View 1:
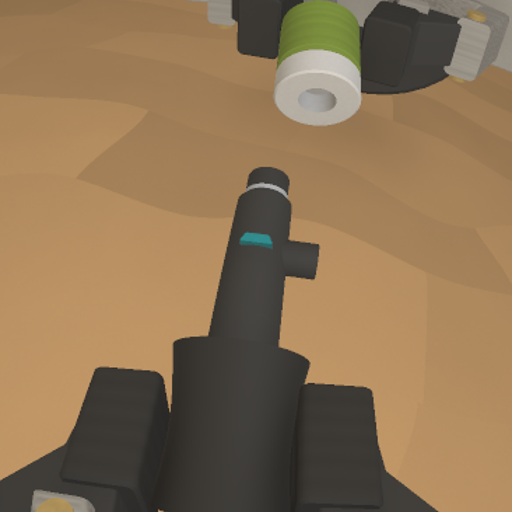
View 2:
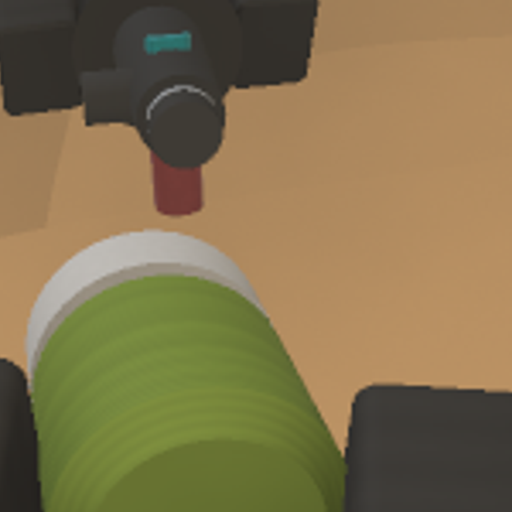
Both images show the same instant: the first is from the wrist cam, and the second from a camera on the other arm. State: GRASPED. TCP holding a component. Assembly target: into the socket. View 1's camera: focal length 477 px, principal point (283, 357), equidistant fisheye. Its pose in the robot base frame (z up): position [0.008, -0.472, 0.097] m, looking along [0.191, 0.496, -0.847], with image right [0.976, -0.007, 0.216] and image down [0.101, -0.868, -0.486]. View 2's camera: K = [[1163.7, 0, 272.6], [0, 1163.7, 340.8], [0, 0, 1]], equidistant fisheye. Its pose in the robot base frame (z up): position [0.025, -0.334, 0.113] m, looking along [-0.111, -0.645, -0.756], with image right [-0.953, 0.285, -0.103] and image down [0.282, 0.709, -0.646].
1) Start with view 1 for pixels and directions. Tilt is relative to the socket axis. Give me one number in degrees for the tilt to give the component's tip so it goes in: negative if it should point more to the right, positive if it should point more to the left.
+3°
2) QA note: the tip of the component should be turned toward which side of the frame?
Left
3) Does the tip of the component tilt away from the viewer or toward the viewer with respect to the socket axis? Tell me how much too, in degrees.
3° away
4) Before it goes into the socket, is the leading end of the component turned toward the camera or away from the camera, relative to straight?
away
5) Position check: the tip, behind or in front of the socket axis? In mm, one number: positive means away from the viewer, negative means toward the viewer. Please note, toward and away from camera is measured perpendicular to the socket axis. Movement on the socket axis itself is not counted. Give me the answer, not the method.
-7.3
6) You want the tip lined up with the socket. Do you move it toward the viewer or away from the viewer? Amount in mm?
7.3 mm away
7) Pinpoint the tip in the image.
(269, 178)
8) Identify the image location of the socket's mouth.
(317, 100)
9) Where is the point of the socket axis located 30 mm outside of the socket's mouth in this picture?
(310, 239)
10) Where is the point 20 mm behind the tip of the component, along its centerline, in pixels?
(250, 296)
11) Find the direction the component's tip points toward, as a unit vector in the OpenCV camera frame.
[0.12, -0.97, 0.22]
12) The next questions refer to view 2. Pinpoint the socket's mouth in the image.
(145, 340)
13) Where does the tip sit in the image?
(187, 135)
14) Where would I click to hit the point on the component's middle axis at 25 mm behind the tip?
(161, 58)
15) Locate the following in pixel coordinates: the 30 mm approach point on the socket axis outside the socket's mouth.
(102, 197)
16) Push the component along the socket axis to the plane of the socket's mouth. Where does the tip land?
(243, 233)
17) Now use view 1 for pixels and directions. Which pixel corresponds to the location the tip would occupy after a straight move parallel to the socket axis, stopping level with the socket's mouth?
(279, 72)
